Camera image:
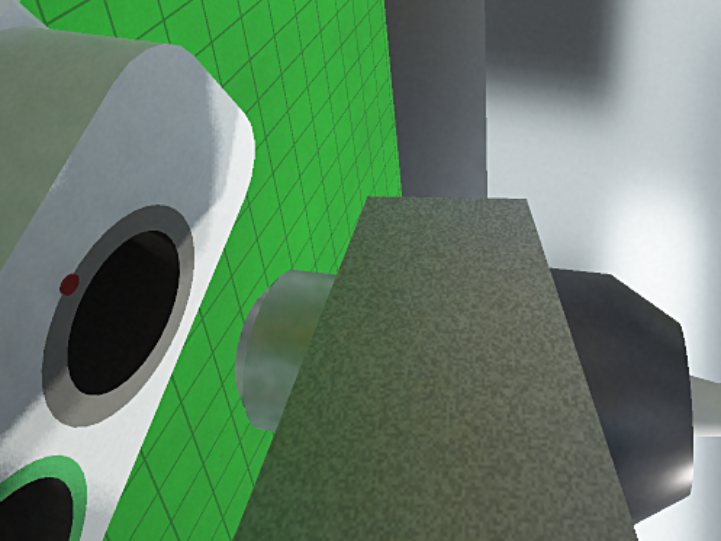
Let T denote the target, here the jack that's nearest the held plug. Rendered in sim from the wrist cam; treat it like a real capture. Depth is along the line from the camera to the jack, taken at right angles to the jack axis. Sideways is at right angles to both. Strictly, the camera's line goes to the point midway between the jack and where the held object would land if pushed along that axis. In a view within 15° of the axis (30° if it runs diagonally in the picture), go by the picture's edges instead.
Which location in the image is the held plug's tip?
[261, 342]
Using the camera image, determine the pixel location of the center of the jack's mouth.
[129, 309]
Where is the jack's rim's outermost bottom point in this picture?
[91, 395]
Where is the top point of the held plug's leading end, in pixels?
[274, 290]
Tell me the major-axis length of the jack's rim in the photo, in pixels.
179 px
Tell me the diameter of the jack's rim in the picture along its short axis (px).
88 px
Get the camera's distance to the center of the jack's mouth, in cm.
8.9 cm
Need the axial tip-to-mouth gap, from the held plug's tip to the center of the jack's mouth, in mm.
13.5 mm
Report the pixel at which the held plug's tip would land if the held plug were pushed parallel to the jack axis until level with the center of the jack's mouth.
[165, 317]
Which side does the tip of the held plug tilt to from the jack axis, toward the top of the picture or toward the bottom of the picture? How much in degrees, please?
Down, 5 deg
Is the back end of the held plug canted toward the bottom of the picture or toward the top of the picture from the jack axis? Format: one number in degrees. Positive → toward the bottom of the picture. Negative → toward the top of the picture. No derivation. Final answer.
-5
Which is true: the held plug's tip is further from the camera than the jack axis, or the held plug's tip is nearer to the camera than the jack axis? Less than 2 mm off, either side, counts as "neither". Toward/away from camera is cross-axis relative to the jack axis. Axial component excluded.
Further
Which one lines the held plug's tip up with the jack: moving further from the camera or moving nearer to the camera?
Nearer
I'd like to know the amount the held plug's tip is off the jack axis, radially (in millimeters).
7.7 mm
